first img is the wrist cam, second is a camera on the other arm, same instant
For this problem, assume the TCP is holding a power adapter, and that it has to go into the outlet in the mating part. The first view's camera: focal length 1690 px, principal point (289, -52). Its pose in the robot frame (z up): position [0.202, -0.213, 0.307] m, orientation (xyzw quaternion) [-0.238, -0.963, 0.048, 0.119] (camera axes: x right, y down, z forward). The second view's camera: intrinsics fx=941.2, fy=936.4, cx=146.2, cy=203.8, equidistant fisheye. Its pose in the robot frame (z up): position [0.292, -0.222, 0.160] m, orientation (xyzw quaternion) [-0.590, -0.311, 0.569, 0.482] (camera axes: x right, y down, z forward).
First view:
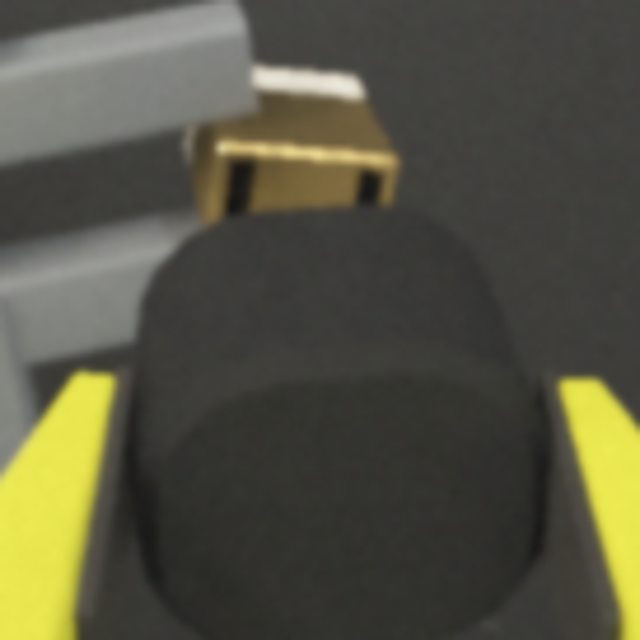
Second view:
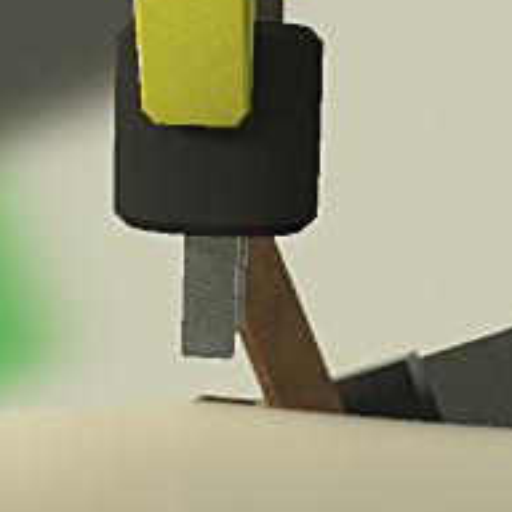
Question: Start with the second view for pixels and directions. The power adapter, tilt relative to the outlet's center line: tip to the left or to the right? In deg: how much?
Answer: 1° left
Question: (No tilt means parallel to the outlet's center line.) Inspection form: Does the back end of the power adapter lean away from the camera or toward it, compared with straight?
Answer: The back end leans 4° toward the camera.
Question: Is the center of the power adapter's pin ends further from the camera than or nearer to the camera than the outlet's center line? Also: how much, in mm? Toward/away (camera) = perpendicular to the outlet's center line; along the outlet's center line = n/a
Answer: 2 mm nearer
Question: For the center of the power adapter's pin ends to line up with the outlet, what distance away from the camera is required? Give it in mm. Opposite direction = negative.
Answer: 2
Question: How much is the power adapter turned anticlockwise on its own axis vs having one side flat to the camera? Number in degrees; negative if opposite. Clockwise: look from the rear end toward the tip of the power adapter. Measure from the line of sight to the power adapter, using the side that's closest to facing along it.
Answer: -6
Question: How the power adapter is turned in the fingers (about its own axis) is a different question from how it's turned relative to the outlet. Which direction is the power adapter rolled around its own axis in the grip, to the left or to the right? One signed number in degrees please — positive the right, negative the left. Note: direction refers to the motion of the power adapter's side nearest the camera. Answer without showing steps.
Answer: 2
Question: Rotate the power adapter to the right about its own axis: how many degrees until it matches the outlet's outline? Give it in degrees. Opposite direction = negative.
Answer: -10
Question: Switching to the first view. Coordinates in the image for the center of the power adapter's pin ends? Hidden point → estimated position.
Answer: (297, 245)
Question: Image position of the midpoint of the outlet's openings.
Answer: (303, 201)
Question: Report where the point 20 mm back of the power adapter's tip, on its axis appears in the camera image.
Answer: (319, 362)
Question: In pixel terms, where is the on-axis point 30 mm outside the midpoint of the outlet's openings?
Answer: (360, 357)
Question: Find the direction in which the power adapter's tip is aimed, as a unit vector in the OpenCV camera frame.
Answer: [-0.08, -0.30, 0.95]
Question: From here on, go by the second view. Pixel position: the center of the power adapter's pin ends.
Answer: (213, 343)
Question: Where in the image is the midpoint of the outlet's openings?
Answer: (215, 412)
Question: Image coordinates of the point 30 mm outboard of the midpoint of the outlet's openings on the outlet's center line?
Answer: (220, 185)
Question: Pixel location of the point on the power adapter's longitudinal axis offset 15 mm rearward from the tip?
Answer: (217, 227)
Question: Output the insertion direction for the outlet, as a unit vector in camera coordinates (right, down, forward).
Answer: [-0.01, 1.00, 0.06]
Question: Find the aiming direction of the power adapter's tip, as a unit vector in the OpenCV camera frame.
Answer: [-0.02, 0.99, 0.12]
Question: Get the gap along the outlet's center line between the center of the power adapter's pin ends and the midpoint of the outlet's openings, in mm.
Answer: 10
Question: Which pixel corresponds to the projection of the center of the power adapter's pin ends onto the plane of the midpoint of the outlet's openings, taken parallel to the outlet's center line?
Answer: (211, 416)
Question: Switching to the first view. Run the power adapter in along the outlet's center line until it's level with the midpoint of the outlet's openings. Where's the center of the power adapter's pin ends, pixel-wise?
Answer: (282, 200)
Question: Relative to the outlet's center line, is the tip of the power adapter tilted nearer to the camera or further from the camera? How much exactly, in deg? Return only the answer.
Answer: 0°
